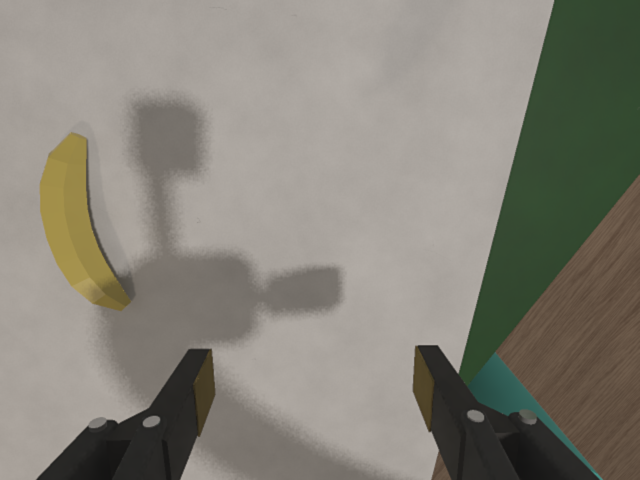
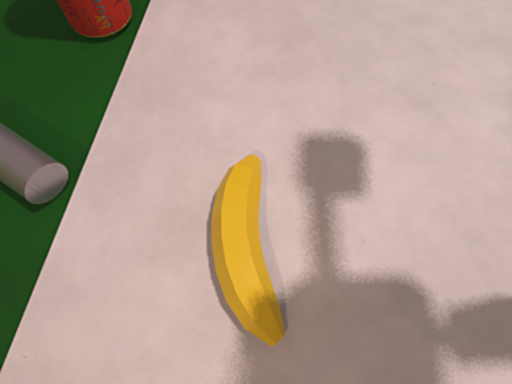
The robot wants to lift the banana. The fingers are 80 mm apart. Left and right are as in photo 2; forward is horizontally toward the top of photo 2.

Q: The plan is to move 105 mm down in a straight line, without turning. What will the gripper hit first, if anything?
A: Nothing
